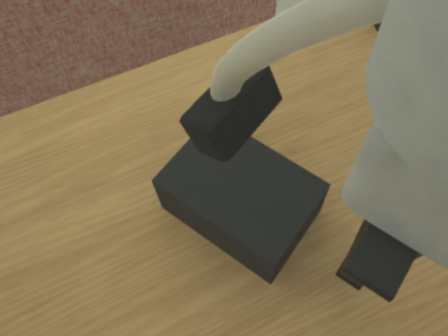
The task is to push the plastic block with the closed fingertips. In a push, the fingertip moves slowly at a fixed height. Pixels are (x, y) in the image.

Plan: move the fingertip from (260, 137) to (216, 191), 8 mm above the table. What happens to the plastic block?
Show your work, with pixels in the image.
In the image, it goes mostly down.
The center of mass is at (241, 196). Projected to the push's height, it's at (241, 204).
The push's line passes left of the center of mass.
Pushing down, left of the center of mass, turns it counterclockwise.
Answer: It slides, and turns counterclockwise by about 30° (seen from above).
